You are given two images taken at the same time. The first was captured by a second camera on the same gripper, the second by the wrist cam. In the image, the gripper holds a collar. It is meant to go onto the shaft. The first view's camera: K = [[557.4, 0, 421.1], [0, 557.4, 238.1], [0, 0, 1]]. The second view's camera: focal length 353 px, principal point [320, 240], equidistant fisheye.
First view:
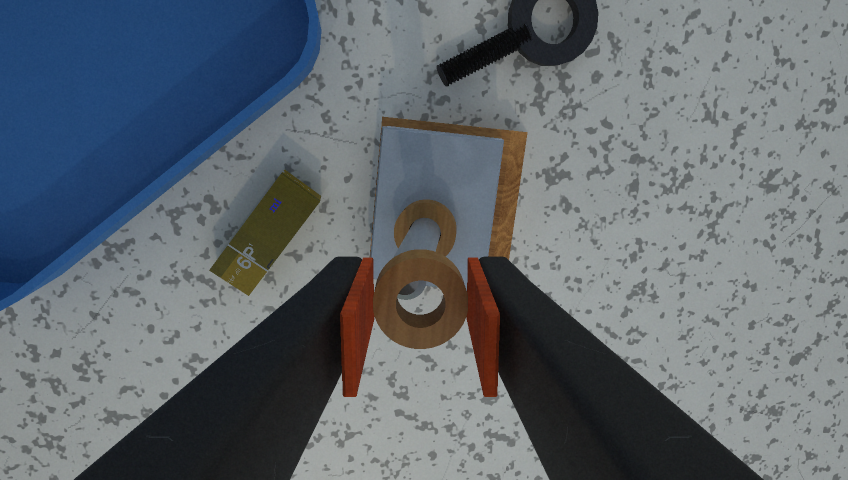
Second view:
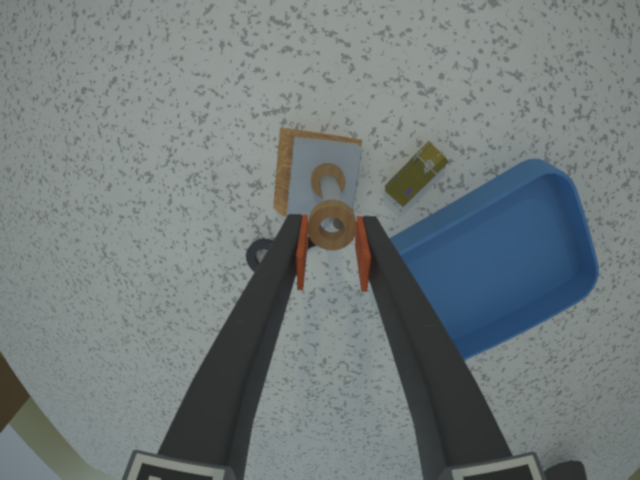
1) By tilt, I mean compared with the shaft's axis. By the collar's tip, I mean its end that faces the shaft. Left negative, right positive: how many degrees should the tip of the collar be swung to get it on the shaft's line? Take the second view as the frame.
-6°
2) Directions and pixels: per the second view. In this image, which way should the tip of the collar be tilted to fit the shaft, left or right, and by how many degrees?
Left, 6 degrees
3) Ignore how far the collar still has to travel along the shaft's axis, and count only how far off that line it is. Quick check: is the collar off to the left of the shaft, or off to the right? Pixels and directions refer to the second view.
It's off to the left.
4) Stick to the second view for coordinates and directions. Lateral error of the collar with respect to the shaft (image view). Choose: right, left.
Left
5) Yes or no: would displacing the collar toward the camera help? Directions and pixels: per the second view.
No
